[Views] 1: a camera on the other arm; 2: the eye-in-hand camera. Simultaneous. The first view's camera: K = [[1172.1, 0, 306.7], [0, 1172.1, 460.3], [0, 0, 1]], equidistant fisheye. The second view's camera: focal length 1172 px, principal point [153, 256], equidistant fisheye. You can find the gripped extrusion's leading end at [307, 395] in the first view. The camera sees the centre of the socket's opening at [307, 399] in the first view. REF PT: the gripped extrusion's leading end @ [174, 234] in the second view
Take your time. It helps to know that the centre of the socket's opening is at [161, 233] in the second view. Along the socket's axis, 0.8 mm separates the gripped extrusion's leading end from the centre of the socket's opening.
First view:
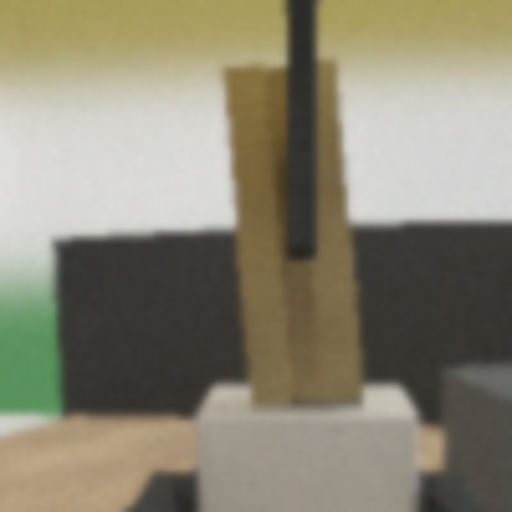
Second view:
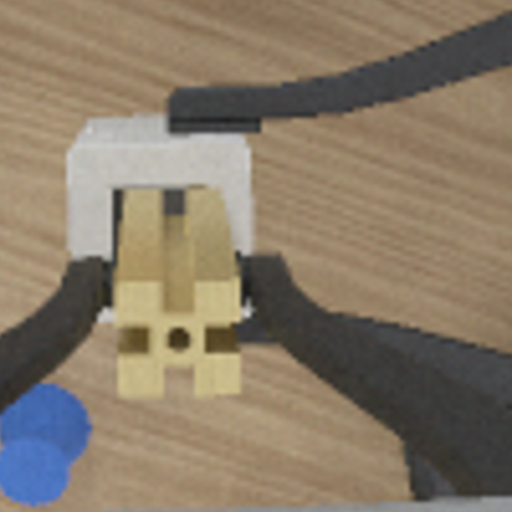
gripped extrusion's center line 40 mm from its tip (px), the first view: [283, 110]
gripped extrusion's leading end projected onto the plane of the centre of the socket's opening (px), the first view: [307, 401]
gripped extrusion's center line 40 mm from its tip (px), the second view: [178, 323]
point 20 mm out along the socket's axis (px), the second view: [159, 262]

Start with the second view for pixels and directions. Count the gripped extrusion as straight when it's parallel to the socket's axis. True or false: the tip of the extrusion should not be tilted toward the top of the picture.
True

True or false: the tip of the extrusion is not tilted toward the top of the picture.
False
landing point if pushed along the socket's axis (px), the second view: [174, 233]
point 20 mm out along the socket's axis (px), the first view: [307, 258]
